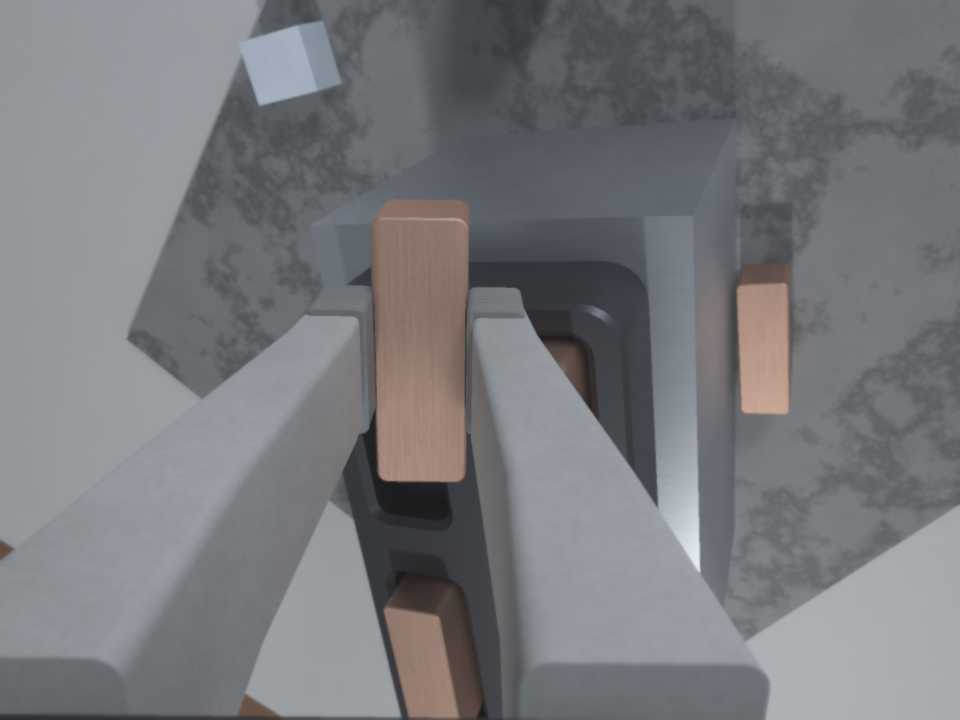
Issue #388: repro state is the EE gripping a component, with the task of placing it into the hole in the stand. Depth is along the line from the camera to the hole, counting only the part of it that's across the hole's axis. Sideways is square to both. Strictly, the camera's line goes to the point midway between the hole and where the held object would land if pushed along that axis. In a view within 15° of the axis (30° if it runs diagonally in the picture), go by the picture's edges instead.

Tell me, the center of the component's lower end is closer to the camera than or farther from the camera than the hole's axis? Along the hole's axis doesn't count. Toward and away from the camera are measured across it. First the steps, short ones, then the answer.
Leading end at x=427, y=323, hole at x=393, y=433
Gap along the axis ≈ 15.9 mm
Pushed straight in, it lands at x=455, y=295
Its miss has a component of 143.7 px closer to the camera
Scale that way ≈ 3.33 px/mm
Offset = 143.7 / 3.33 = 43.2 mm
Answer: closer
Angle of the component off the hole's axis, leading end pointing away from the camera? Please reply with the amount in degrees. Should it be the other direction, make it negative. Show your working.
Leading end at x=427, y=323
20 mm back along its center line: x=420, y=356
If it were straight, that would be at x=384, y=366
The difference has a component of 27.7 px closer to the camera
At about 4.25 px/mm, that's 27.7 / 4.25 = 6.5 mm
Its back end leans asin(6.5 / 20) = 19° that way, so its leading end points farther from the camera
Answer: 19
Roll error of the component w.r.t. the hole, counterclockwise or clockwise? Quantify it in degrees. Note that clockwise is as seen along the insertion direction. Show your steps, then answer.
Across its leading end, its midline runs from x=385, y=323 to x=468, y=324
Matched to the hole, that would run from x=386, y=328 to x=467, y=319
So it's rolled about 7° clockwise
Answer: 7 degrees clockwise
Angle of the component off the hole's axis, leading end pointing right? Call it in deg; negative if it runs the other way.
-11
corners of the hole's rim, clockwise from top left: x=334, y=332, x=413, y=335, x=447, y=526, x=376, y=517
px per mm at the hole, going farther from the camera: 2.9
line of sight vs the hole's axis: 42 degrees
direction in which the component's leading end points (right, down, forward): [0.00, -0.34, 0.94]
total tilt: 22 degrees
